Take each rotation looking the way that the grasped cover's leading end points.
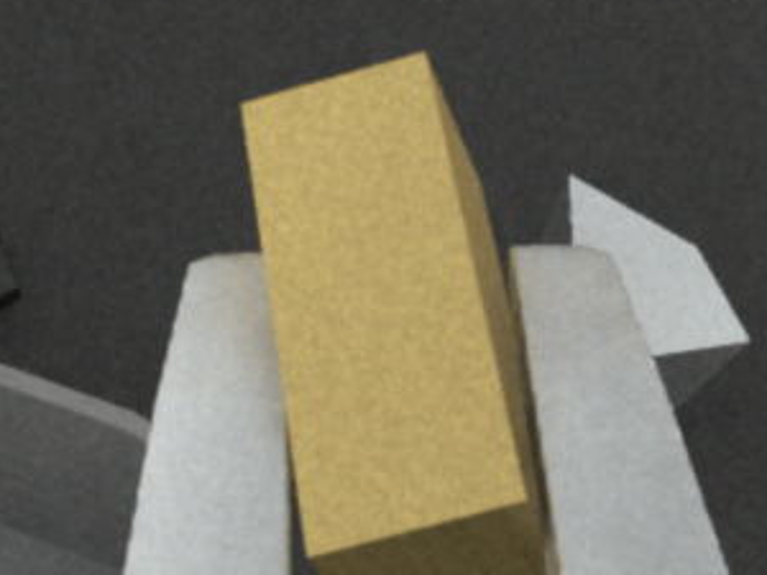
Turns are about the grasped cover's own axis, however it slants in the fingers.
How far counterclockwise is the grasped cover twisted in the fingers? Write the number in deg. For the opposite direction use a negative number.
14
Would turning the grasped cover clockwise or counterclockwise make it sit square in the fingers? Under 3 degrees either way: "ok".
clockwise
